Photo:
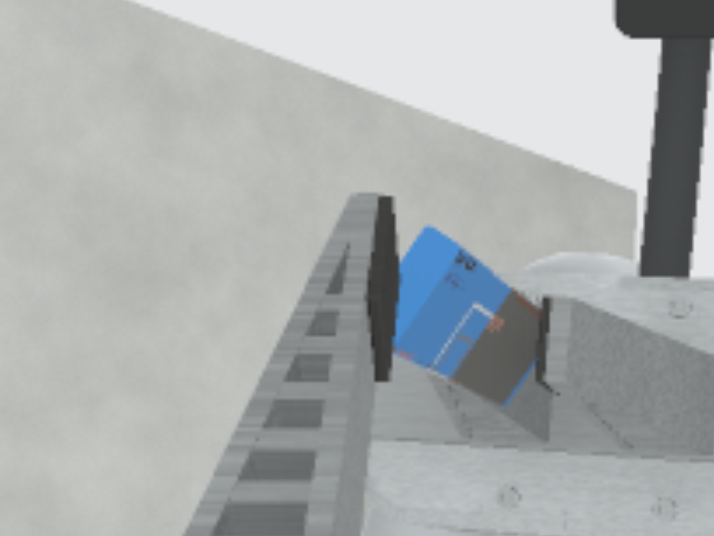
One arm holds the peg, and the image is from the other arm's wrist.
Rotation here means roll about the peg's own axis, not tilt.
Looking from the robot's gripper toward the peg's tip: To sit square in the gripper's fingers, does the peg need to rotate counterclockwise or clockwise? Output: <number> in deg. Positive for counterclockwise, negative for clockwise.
-30

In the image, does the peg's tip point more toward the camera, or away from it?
toward

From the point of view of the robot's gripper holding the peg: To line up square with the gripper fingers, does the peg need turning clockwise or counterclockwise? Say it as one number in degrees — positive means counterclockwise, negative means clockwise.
-30
